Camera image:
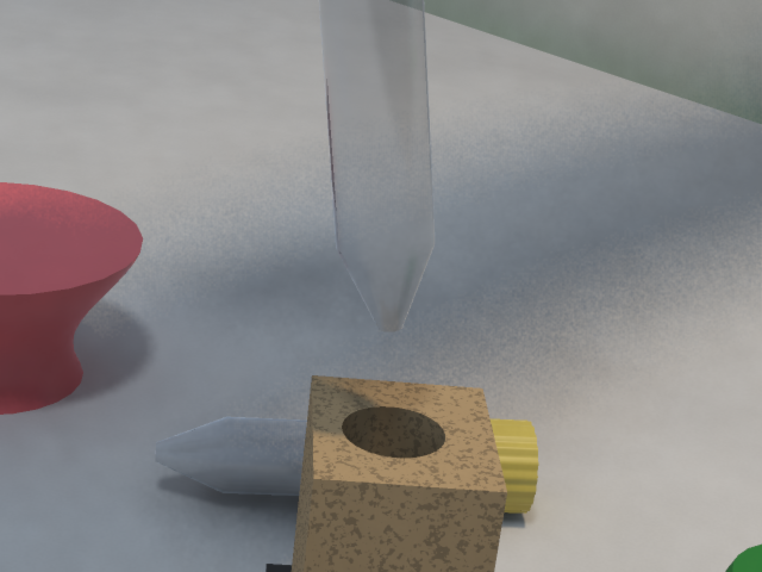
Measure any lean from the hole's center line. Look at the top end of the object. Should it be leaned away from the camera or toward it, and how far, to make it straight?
Toward the camera, 3 degrees
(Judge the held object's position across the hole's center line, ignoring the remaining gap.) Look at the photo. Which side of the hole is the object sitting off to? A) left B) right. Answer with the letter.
A
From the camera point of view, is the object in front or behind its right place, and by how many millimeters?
Behind, 2.3 mm
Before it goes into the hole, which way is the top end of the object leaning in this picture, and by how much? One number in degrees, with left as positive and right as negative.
10°
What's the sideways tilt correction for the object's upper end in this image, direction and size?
Right, 10°
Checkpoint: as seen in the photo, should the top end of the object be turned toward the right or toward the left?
right
